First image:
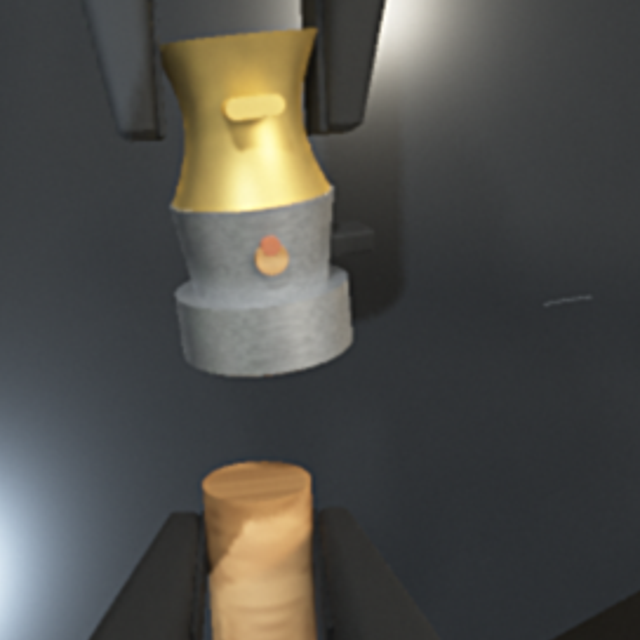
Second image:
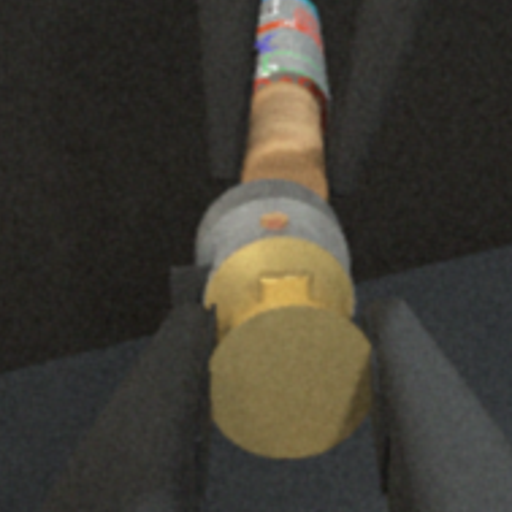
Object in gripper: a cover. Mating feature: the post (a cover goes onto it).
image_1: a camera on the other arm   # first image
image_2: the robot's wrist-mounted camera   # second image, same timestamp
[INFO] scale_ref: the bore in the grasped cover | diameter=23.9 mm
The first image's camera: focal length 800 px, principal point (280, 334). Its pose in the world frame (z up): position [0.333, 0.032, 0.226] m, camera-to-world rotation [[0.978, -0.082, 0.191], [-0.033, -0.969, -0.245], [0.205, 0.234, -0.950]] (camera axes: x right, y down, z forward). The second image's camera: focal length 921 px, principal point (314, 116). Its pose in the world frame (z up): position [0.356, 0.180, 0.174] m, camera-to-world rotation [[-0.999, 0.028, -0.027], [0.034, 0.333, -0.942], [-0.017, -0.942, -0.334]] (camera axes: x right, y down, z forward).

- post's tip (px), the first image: (256, 480)
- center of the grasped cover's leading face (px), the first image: (268, 345)
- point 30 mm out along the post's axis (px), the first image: (249, 337)
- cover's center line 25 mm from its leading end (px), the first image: (254, 220)
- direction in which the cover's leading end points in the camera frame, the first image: [0.10, 0.94, 0.32]
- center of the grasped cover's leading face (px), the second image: (269, 246)
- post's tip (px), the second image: (284, 193)
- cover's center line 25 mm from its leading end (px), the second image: (277, 296)
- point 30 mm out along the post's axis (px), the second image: (285, 254)
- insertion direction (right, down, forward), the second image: [-0.04, -0.39, 0.92]
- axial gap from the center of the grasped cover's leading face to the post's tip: 28.5 mm
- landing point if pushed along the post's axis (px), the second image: (270, 189)
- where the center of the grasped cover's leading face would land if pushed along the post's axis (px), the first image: (274, 481)
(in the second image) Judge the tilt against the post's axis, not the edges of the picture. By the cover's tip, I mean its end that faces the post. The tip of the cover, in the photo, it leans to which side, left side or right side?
left
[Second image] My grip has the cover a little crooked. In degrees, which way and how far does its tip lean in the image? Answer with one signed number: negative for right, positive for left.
4°
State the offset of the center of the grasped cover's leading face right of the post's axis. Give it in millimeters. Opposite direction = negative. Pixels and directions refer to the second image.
-3.6
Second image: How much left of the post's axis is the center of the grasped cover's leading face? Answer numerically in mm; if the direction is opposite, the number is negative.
+3.6
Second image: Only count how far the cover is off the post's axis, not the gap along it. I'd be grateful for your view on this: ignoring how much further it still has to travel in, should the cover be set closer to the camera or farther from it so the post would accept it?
farther
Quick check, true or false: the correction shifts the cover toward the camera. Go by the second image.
False
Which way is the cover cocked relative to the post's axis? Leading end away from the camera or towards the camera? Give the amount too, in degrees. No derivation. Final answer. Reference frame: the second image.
7 degrees away
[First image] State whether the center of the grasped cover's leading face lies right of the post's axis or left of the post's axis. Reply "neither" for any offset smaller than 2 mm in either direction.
right
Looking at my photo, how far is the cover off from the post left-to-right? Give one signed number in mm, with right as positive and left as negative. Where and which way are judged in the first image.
+3.7 mm
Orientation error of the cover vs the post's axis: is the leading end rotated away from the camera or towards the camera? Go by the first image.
away
